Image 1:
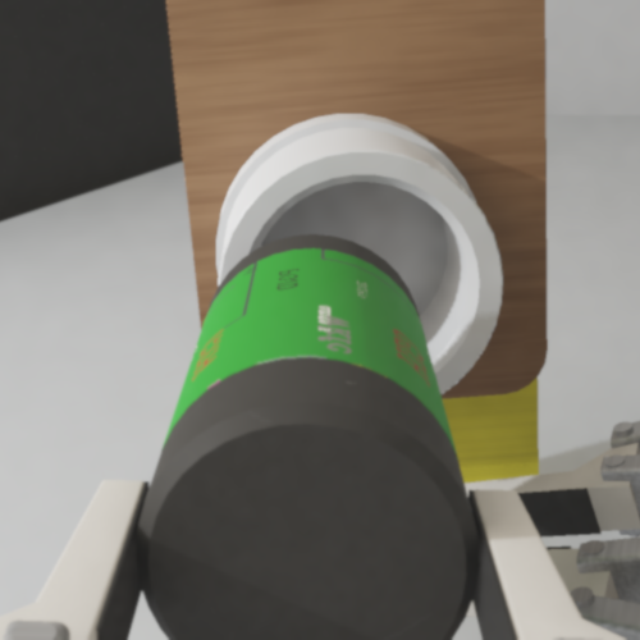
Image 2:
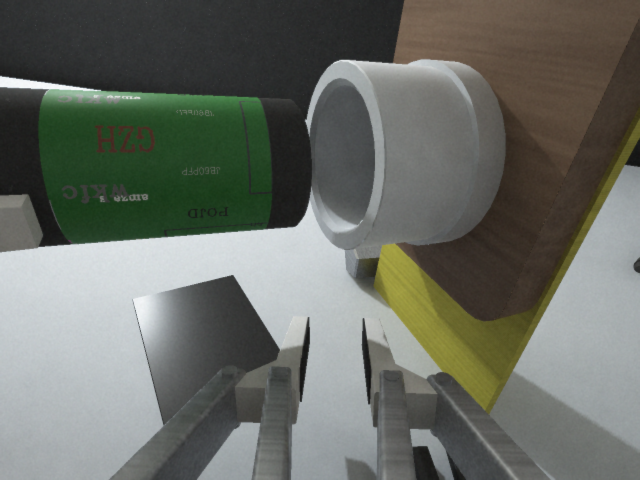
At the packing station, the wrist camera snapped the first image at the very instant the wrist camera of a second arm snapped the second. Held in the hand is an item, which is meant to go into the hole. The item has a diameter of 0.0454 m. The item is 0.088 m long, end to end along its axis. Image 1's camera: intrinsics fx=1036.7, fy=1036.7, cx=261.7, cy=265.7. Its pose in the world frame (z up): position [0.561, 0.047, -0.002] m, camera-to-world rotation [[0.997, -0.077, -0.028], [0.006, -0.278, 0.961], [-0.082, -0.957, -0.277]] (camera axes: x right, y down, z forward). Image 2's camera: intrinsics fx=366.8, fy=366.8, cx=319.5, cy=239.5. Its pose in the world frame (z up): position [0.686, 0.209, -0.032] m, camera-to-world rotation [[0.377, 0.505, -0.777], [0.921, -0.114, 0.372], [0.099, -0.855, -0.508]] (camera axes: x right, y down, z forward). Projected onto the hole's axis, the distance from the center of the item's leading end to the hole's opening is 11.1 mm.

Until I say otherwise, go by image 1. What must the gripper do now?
Swing the item's rear end 3° to the right, pivoting on its leading end. Move the item 12.0 mm to the right and 4.0 mm nearer to the camera. Then push it straight in.
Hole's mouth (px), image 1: (360, 291)
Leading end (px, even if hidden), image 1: (312, 335)
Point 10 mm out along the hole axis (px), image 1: (364, 305)
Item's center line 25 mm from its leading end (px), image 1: (311, 381)
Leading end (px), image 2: (293, 165)
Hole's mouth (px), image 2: (335, 160)
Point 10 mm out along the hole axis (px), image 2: (308, 161)
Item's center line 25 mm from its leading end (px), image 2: (223, 166)
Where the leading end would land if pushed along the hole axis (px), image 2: (321, 164)
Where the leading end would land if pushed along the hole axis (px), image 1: (310, 318)
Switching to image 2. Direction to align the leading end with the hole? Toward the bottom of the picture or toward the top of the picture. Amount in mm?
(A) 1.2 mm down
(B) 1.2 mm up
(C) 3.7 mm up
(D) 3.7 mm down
B
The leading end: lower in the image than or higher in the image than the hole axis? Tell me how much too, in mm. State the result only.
1.2 mm lower
